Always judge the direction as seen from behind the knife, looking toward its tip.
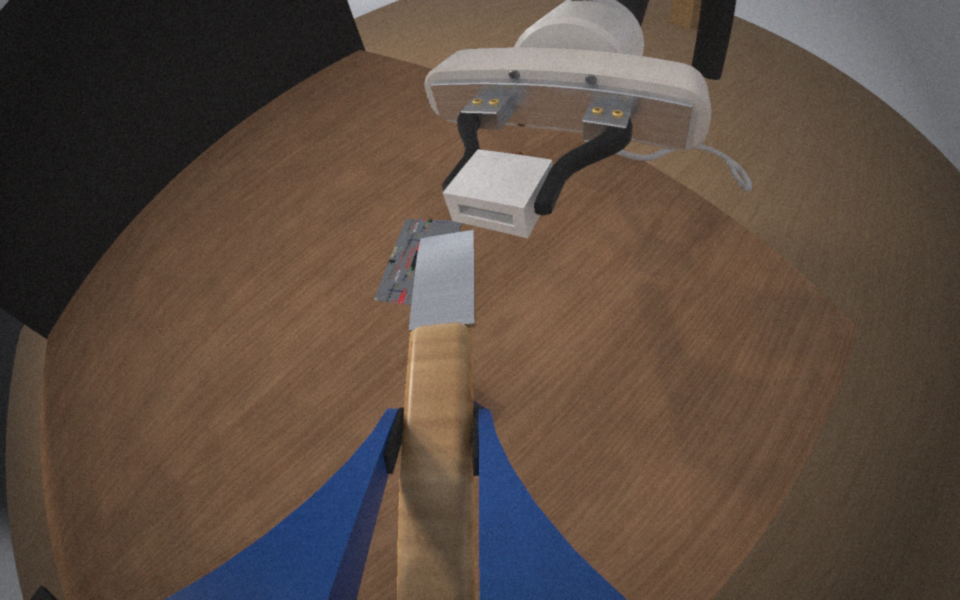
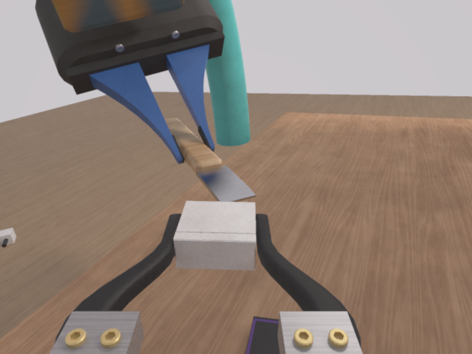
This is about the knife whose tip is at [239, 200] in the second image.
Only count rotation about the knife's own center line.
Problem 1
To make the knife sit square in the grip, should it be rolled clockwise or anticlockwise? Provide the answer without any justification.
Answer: clockwise
